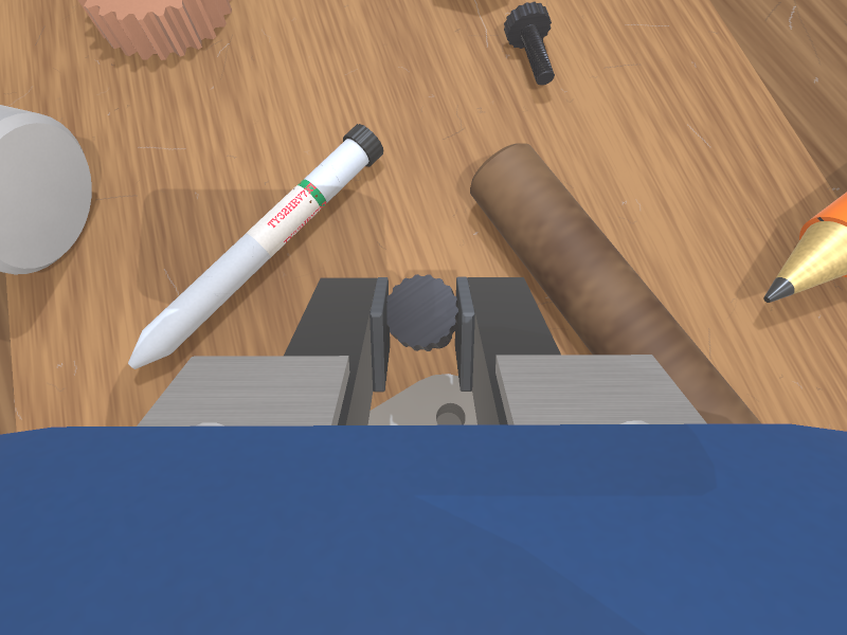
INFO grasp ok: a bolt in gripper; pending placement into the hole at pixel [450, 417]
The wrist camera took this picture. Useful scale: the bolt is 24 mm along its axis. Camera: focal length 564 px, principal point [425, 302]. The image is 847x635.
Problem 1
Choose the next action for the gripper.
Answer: Tilt the bolt's upper end 10° to the right and 4° toward the top of the picture, pivoting on its tip. Move the bolt 3 mm to the right and 18 mm toward the bottom of the picture. Then guide it straight in.
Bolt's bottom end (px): [438, 336]
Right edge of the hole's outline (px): [465, 417]
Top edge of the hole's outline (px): [450, 402]
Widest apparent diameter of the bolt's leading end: 25 px
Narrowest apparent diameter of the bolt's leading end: 24 px
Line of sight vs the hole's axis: 9°
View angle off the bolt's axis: 15°
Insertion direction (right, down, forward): [0.00, 0.34, 0.94]
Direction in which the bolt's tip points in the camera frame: [0.17, 0.27, 0.95]
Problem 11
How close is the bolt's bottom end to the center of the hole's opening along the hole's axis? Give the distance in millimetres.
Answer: Unclear from nearly end-on: probably 0 to 8 mm. A side view would help.
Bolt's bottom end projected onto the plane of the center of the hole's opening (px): [438, 339]
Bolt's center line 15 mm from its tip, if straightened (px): [440, 315]
